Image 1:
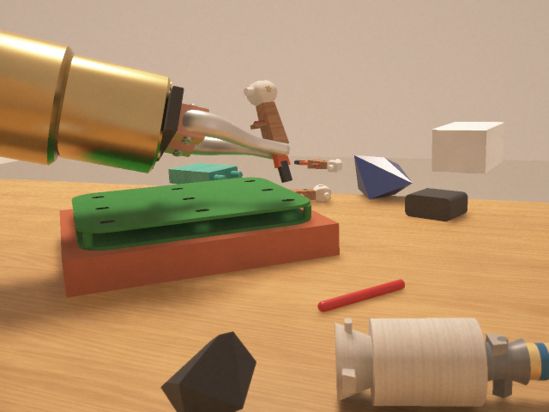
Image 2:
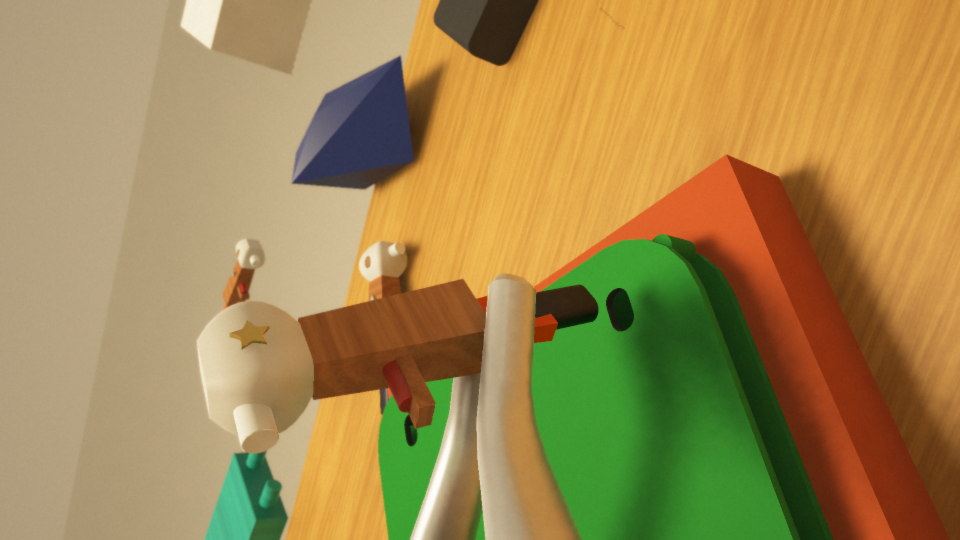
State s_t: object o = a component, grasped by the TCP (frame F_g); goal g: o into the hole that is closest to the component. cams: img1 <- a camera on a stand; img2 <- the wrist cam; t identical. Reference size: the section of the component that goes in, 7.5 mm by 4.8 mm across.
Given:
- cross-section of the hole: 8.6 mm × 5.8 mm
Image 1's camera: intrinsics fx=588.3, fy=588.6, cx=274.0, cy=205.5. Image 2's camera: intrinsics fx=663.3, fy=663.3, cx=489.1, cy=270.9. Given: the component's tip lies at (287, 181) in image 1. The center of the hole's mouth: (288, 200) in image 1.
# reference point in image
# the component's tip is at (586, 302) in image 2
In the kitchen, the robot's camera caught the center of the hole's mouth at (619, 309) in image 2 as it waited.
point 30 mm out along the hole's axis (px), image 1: (286, 152)
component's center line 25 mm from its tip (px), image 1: (276, 142)
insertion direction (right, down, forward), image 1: [0.04, 0.97, 0.22]
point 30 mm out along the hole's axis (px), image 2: (500, 293)
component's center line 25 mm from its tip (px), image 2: (460, 327)
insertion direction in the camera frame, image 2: [0.78, 0.13, 0.62]
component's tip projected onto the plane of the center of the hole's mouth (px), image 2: (631, 309)
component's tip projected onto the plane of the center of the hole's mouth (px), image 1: (288, 201)
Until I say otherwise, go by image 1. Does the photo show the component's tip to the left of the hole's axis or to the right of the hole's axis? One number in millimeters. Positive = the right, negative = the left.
-0.1
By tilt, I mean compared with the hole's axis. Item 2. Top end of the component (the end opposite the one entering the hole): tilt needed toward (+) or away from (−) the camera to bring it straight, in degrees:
13°
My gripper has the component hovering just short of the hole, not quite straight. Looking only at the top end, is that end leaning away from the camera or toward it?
Away from the camera.
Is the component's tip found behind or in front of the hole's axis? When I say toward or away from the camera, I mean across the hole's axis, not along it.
in front
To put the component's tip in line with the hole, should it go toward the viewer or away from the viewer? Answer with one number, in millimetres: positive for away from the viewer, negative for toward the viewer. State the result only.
2.8
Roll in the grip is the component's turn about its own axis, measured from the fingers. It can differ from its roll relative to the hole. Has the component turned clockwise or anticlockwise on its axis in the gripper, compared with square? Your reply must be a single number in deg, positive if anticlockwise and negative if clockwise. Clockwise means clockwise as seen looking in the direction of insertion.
24
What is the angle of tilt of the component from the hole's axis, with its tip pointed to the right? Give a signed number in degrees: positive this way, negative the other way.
14
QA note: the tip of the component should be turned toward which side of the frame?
Left
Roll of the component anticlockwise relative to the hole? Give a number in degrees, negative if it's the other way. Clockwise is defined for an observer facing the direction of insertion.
24
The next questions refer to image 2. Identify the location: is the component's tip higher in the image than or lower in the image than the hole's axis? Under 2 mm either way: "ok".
ok
